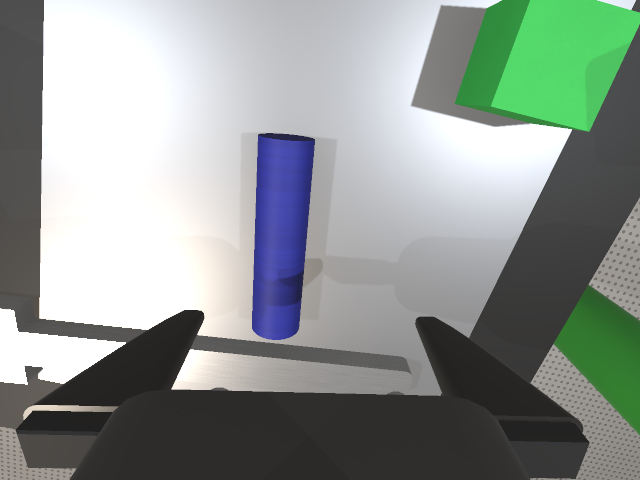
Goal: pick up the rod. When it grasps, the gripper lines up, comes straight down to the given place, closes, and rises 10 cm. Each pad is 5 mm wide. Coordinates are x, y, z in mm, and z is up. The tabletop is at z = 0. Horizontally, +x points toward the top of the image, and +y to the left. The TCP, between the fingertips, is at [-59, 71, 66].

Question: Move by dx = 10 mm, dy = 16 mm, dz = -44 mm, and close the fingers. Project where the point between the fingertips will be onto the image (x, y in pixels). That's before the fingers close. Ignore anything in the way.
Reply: [274, 242]

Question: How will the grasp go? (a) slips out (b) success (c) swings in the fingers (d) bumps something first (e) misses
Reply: a

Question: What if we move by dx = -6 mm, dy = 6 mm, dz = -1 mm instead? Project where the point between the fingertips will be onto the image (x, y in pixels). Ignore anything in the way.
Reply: [293, 331]

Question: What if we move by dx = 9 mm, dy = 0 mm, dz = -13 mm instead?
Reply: [310, 275]

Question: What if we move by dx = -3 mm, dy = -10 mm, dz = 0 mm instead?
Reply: [339, 325]

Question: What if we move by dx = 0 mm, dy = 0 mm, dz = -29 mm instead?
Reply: [311, 278]
